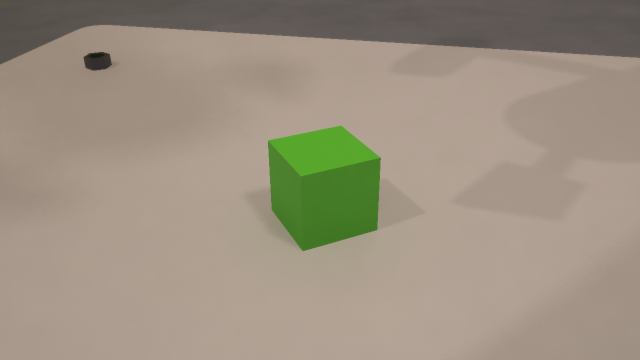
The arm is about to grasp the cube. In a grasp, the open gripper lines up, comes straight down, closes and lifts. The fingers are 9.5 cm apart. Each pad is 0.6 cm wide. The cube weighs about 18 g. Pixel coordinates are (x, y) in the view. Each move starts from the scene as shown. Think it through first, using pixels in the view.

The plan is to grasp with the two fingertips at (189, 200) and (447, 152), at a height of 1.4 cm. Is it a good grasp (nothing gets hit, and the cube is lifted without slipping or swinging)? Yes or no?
Way in: clear.
The fingers overlap it by 1.4 cm from their tips.
Width at the pads: 2.7 cm
Once gripped, the pads press on it head-on.
Weight: about 18 g
Center of mass: (322, 185), 0.6 cm horizontally from the middle of where it's gripped
The pads can hold that.
Answer: Yes

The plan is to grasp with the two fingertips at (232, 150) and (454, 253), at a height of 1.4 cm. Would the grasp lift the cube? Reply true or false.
Way in: clear.
The fingers overlap it by 1.3 cm from their tips.
Width at the pads: 3.1 cm
Once gripped, the pads press on it about 10° from head-on.
Weight: about 18 g
Center of mass: (322, 185), 0.4 cm horizontally from the middle of where it's gripped
The pads can hold that.
Answer: true
